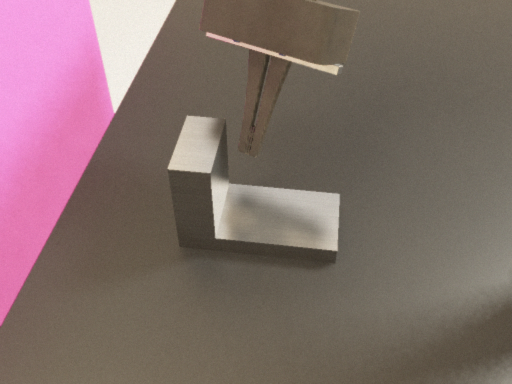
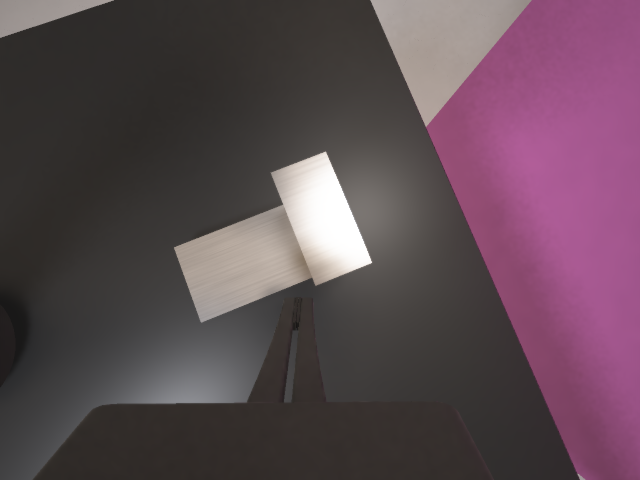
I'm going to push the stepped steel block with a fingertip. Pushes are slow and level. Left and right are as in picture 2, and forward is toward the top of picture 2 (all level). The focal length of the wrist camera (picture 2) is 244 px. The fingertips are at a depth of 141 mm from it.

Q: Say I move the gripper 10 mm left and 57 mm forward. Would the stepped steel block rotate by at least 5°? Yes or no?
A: No

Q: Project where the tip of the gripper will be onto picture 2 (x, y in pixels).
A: [283, 204]

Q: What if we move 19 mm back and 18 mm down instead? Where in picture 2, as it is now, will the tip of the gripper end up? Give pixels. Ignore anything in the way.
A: [300, 326]

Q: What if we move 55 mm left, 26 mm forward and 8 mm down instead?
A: [210, 255]
